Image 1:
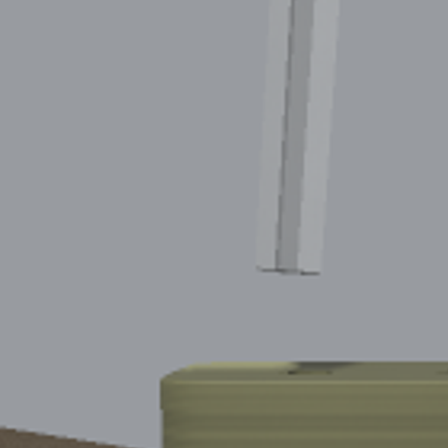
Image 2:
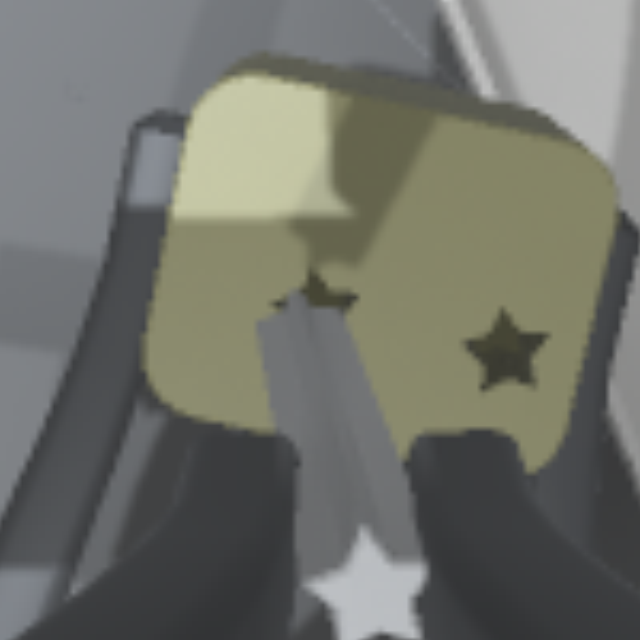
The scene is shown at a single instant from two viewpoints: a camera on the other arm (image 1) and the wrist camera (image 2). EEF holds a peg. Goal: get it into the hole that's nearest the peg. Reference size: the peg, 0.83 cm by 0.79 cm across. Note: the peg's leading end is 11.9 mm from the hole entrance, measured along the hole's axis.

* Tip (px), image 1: (291, 273)
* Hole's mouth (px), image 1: (305, 372)
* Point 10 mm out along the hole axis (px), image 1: (304, 289)
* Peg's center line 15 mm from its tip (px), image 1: (299, 142)
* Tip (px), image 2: (299, 328)
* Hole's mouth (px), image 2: (317, 313)
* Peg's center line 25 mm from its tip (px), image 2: (316, 386)
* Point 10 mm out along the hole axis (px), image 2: (315, 330)
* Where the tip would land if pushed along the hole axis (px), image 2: (302, 307)
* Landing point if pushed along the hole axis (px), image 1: (292, 372)
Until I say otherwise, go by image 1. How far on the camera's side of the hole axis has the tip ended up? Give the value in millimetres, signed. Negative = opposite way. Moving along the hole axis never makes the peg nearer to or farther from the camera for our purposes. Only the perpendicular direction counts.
-0.3
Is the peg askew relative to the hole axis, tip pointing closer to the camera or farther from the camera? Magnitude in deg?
0°
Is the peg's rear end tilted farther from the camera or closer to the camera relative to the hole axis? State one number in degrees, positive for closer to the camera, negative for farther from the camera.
0
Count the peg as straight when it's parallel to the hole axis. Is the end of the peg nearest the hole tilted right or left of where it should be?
left
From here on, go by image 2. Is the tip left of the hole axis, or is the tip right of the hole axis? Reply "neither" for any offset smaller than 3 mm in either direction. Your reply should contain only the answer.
neither
